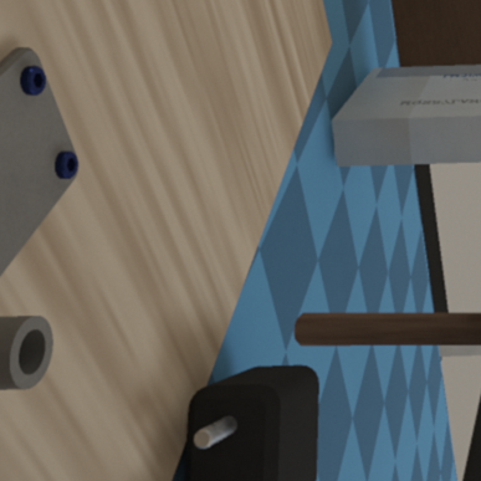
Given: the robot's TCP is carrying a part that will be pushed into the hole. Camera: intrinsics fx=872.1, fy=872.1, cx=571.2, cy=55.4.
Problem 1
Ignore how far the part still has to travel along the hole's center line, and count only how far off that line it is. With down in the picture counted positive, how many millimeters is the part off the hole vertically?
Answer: -2.0 mm
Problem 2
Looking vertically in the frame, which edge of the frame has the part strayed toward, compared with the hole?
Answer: The top edge
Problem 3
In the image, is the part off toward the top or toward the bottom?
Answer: Top
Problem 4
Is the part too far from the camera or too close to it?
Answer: Too far from the camera, by 2.7 mm.
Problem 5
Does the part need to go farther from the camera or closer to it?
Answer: Closer to the camera, by 2.7 mm.
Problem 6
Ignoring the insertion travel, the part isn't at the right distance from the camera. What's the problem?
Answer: It's too far from the camera.
